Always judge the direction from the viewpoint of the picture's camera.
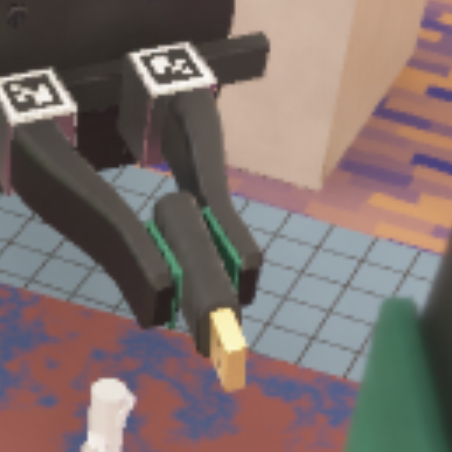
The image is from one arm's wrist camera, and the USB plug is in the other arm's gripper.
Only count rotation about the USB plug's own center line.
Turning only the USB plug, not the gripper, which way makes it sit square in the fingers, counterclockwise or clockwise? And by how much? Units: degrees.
8.7° clockwise
